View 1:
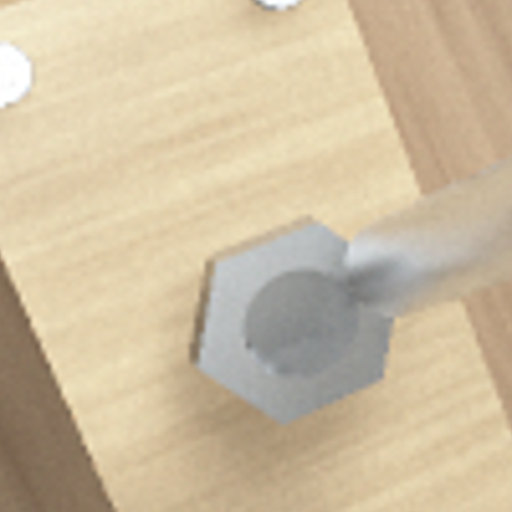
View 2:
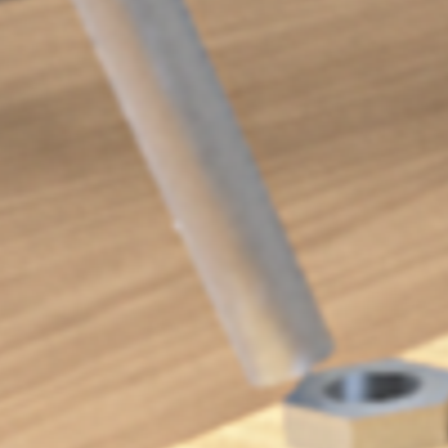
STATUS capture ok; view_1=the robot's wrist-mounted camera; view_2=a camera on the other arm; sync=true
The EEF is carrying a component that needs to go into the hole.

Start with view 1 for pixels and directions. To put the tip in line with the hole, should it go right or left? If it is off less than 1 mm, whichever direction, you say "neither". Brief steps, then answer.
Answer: Tip at [396, 266], hole at [301, 323]
Gap along the axis ≈ 1.7 mm
Pushed straight in, it lands at [392, 263]
Its miss has a component of 92.6 px right
Scale that way ≈ 10.76 px/mm
Offset = 92.6 / 10.76 = 8.6 mm
Answer: Left

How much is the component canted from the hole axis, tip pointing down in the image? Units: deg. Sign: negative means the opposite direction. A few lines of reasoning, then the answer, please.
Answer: Tip at [396, 266]
20 mm back along its center line: [475, 234]
If it were straight, that would be at [454, 301]
The difference has a component of 62.9 px up in the image
At about 11.09 px/mm, that's 62.9 / 11.09 = 5.7 mm
Its tail end leans asin(5.7 / 20) = 17° that way, so its tip points down in the image
Answer: 17

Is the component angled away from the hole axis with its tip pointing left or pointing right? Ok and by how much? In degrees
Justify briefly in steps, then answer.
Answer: Tip at [396, 266]
20 mm back along its center line: [475, 234]
If it were straight, that would be at [454, 301]
The difference has a component of 25.8 px right
At about 11.35 px/mm, that's 25.8 / 11.35 = 2.3 mm
Its tail end leans asin(2.3 / 20) = 7° that way, so its tip points left
Answer: Left, 7°

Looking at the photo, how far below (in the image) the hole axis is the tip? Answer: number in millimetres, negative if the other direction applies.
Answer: -4.9
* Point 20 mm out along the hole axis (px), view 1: [350, 365]
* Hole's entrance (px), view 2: [373, 387]
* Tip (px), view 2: [292, 362]
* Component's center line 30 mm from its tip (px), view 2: [174, 102]
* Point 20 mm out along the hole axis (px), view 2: [356, 197]
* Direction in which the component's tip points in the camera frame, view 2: [0.39, 0.84, 0.36]
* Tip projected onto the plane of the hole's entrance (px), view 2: [294, 377]

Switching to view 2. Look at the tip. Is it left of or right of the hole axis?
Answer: Left

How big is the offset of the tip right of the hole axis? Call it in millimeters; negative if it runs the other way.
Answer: -8.1

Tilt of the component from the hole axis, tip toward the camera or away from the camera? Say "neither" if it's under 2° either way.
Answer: neither
